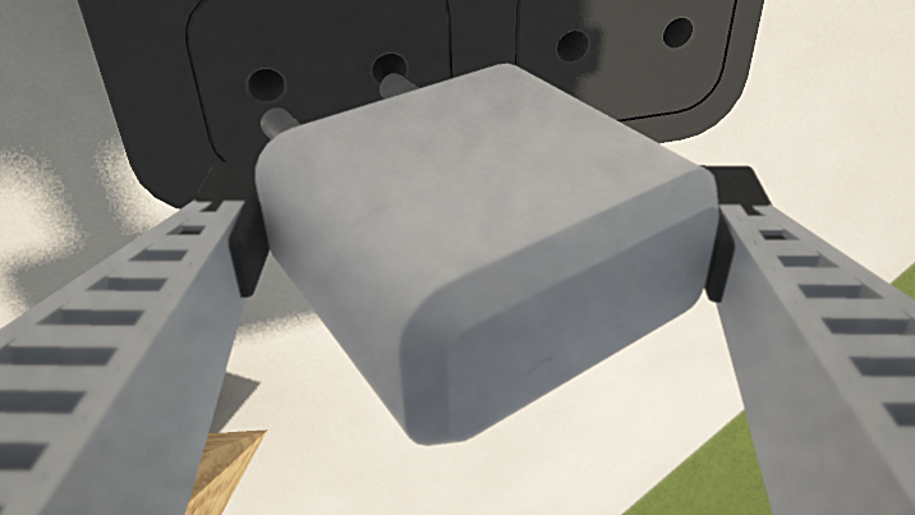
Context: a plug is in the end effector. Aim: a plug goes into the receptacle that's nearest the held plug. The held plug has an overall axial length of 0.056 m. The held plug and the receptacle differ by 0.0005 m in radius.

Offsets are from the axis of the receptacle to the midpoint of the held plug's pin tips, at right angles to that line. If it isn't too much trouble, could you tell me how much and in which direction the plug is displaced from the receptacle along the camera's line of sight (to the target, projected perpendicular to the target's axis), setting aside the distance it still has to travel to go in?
1.1 mm away from the camera
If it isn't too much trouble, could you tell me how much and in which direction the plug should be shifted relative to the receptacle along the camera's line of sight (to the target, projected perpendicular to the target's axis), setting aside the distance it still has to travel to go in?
1.1 mm toward the camera
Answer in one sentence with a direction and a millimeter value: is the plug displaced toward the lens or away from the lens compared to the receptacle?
It is displaced 1.1 mm away from the lens.
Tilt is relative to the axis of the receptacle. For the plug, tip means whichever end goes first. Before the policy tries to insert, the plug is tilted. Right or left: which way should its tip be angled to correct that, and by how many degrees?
Right, 20 degrees
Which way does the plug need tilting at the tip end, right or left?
Right
